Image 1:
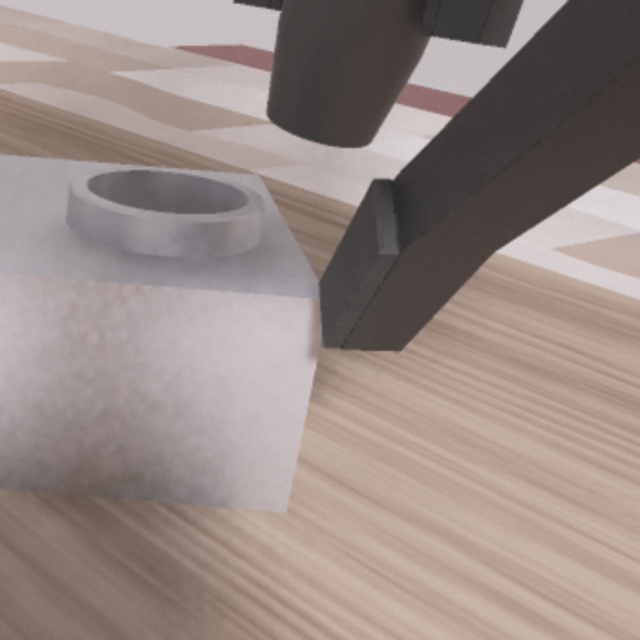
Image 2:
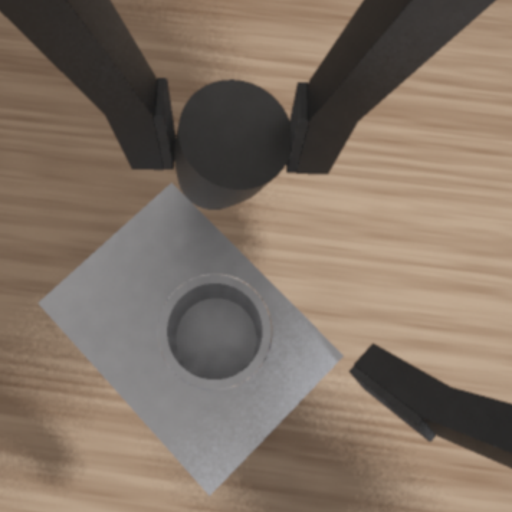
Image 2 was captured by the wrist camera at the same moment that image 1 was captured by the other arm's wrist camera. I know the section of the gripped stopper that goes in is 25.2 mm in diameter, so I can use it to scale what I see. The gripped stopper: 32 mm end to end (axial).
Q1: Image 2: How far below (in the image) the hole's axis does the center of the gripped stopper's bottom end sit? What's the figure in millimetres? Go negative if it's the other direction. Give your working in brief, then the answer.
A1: Lower end at [212, 175], hole at [214, 330]
Gap along the axis ≈ 6.3 mm
Pushed straight in, it lands at [212, 183]
Its miss has a component of 147.5 px up in the image
Scale that way ≈ 3.51 px/mm
Offset = 147.5 / 3.51 = 42.0 mm
=> -42.0

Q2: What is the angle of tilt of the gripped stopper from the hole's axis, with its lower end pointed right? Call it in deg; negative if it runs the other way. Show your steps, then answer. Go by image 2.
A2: Lower end at [212, 175]
30 mm back along its center line: [234, 136]
If it were straight, that would be at [210, 133]
The difference has a component of 24.8 px right
At about 4.35 px/mm, that's 24.8 / 4.35 = 5.7 mm
Its top leans asin(5.7 / 30) = 11° that way, so its lower end points left
=> -11

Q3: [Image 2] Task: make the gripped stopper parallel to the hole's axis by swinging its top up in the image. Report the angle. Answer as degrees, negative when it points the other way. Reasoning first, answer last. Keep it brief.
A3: Lower end at [212, 175]
30 mm back along its center line: [234, 136]
If it were straight, that would be at [210, 133]
The difference has a component of 2.6 px down in the image
At about 4.05 px/mm, that's 2.6 / 4.05 = 0.6 mm
Its top leans asin(0.6 / 30) = 1° that way, so its lower end points up in the image
=> +1
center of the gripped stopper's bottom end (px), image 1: [318, 125]
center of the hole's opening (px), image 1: [167, 190]
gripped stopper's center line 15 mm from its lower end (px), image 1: [347, 43]
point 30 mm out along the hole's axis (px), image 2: [212, 320]
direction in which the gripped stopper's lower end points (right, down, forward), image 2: [-0.19, 0.23, 0.96]
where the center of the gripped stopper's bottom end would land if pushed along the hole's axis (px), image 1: [312, 160]

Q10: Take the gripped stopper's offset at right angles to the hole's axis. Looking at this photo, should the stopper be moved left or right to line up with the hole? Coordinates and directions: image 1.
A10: It should be moved left.
